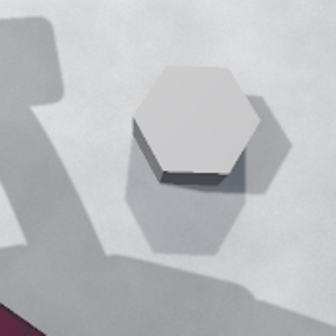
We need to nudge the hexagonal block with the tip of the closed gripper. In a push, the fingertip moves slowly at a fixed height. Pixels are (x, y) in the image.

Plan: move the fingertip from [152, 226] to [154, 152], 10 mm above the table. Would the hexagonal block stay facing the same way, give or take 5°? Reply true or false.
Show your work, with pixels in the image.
In the image, it goes mostly up.
The center of mass is at [192, 127].
The push's line passes left of the center of mass.
Pushing up, left of the center of mass, turns it clockwise.
Answer: false
